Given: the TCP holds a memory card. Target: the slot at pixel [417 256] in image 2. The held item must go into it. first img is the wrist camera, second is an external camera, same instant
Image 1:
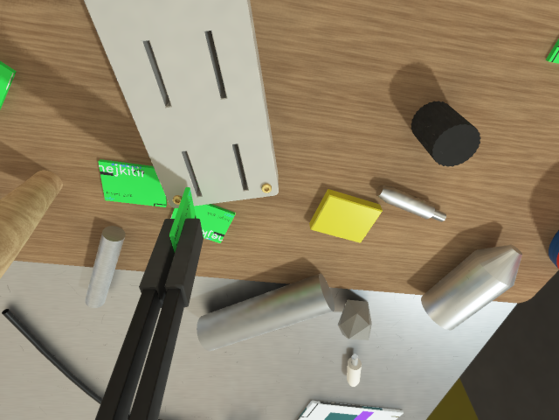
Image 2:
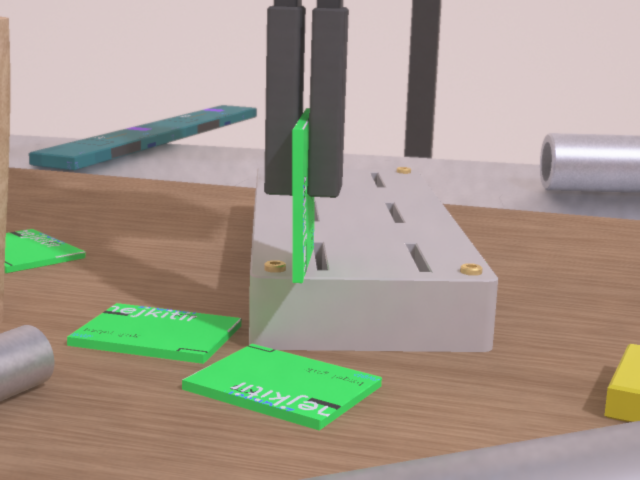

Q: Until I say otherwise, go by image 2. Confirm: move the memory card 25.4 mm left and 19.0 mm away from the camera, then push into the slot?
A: Not yet. That move goes the wrong way. Swing the memory card's tail end 2° away from the camera, pivoting on its leading end. Twist it 8° counterclockwise, as seen from its tail end. Shift the memory card 25.4 mm right and 19.0 mm away from the camera. Then push it straight in.
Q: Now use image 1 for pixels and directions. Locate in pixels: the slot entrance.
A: (240, 168)
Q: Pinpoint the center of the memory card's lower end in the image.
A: (192, 207)
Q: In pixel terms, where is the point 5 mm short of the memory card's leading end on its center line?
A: (190, 213)
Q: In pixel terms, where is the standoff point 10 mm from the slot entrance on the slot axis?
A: (239, 180)
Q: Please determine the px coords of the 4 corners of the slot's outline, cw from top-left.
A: (232, 144), (237, 144), (248, 190), (243, 190)
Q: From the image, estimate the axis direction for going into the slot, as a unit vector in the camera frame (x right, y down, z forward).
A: [-0.03, -0.61, 0.79]
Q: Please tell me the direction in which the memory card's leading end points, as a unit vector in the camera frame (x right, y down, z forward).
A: [-0.01, -0.64, 0.77]
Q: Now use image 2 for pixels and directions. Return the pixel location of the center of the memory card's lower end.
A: (303, 264)
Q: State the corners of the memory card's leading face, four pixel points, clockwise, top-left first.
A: (304, 247), (314, 248), (302, 283), (292, 283)
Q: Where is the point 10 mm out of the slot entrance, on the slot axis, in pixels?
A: (420, 215)
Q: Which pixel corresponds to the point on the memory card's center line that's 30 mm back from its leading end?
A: (304, 127)
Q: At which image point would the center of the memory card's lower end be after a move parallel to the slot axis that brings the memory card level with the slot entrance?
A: (303, 275)
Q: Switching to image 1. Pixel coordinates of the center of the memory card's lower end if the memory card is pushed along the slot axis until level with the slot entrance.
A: (192, 204)
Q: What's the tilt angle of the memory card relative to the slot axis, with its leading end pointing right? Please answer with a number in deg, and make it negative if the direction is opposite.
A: 0
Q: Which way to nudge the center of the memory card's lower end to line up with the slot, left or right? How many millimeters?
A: Right, 18.1 mm
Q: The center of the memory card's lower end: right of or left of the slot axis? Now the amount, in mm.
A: Left, 18.1 mm
